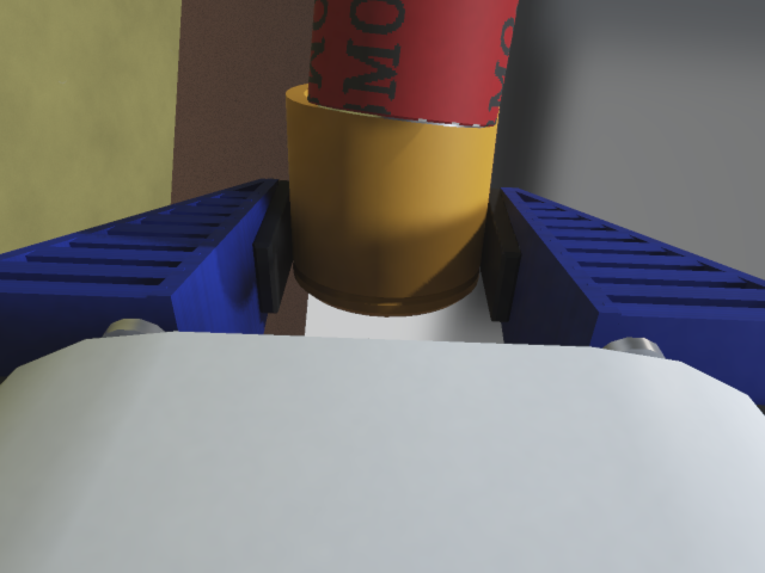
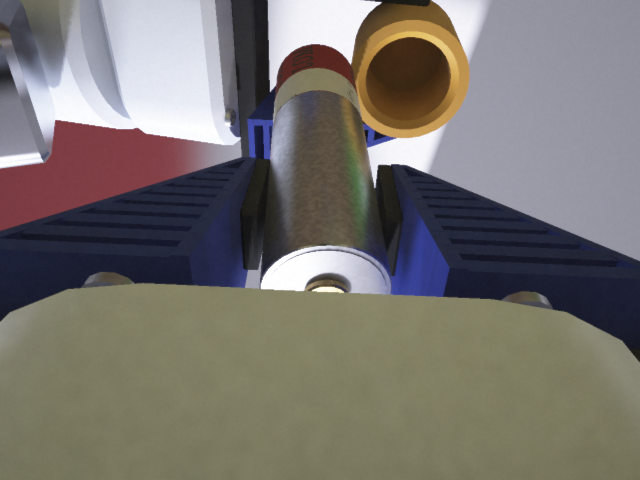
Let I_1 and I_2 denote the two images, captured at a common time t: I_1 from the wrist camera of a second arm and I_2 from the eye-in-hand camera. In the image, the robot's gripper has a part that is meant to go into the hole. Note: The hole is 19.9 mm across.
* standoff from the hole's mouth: 1.5 mm
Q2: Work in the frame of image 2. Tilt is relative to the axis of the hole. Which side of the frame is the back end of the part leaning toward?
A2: Right
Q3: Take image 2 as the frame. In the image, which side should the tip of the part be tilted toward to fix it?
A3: Right
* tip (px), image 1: [401, 115]
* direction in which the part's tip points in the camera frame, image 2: [-0.03, -0.68, 0.73]
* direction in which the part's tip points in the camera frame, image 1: [-0.12, 0.93, 0.33]
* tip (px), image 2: [315, 82]
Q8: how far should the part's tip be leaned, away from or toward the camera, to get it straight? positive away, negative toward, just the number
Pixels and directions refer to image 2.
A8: +5°
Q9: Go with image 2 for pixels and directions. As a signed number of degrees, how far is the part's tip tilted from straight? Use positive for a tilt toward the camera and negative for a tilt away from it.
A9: +5°
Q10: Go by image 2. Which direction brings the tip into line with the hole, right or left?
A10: right
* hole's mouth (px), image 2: [407, 83]
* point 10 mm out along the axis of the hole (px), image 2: [409, 99]
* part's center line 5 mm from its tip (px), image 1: [408, 60]
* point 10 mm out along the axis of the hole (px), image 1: [396, 10]
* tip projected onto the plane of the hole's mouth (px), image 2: [316, 80]
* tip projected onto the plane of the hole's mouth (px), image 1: [400, 130]
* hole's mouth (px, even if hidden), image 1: [392, 94]
